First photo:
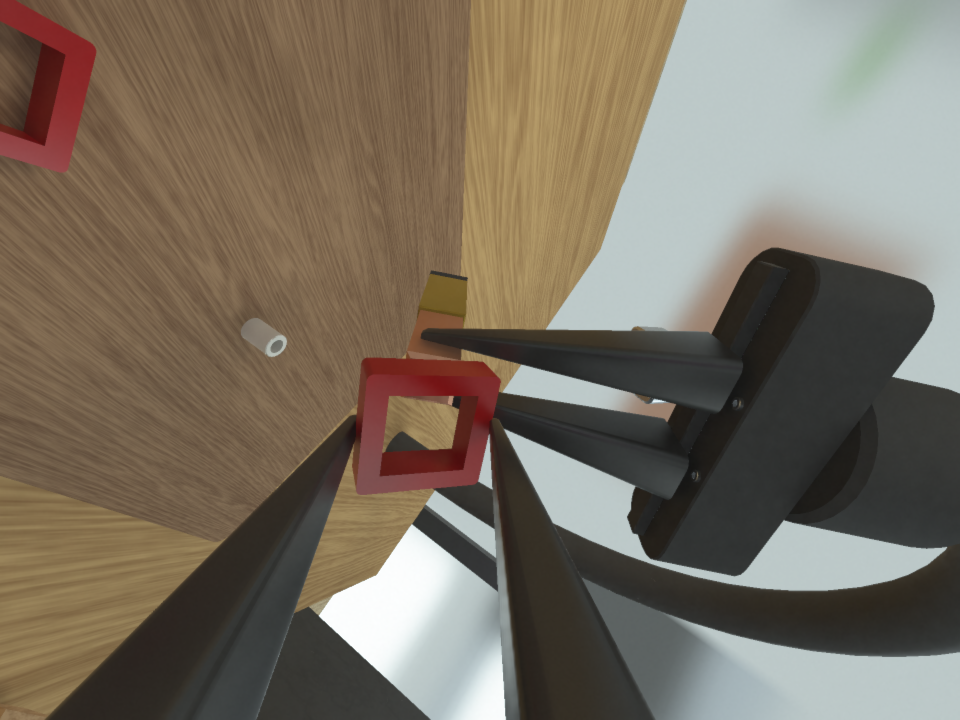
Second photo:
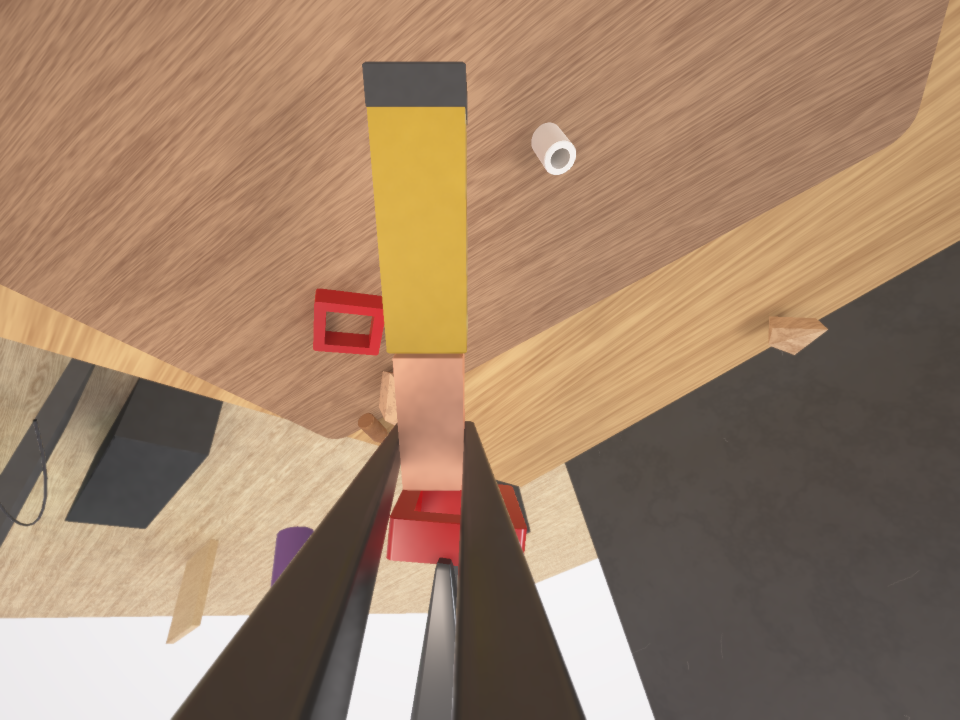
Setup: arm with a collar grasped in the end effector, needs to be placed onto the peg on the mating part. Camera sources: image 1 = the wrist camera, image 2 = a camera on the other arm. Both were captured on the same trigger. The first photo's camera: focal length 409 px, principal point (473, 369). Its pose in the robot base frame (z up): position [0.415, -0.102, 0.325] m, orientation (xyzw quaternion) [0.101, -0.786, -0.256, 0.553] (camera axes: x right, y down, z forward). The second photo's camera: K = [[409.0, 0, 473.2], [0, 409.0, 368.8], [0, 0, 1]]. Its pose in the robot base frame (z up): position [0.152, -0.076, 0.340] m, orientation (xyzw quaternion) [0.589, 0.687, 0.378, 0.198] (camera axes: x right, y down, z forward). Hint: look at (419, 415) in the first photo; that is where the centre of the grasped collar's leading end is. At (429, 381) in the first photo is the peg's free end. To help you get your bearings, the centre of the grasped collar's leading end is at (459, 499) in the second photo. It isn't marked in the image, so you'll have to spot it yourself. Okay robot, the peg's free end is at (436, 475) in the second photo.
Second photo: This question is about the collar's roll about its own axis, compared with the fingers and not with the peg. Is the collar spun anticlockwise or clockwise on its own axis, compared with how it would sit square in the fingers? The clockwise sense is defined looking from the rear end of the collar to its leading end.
Clockwise
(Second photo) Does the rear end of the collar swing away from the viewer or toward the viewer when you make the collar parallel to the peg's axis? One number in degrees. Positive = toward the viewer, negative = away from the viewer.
-19
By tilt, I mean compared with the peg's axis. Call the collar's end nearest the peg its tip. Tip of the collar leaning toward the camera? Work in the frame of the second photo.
No
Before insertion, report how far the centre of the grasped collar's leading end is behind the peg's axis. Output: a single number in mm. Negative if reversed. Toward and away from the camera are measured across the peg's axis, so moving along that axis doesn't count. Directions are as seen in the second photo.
+0.8
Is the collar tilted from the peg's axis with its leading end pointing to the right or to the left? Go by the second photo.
Right
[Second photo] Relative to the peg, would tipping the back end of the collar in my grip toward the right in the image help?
Yes
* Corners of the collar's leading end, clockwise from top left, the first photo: (361, 356), (486, 361), (465, 462), (351, 470)
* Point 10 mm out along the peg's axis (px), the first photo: (427, 395)
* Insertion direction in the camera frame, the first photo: [-0.01, -0.45, 0.89]
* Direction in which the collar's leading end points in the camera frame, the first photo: [-0.35, -0.40, 0.84]
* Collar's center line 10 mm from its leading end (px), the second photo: (457, 526)
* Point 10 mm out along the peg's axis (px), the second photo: (437, 498)
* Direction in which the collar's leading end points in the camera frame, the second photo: [0.09, -1.00, -0.03]
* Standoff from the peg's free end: 11.2 mm
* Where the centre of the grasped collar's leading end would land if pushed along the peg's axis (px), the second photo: (459, 473)
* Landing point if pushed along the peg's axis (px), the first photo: (422, 399)
